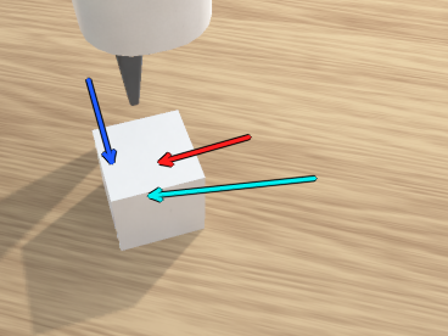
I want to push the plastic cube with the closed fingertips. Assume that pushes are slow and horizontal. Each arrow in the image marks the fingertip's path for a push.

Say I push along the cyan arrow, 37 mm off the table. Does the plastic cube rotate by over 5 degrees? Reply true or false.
true
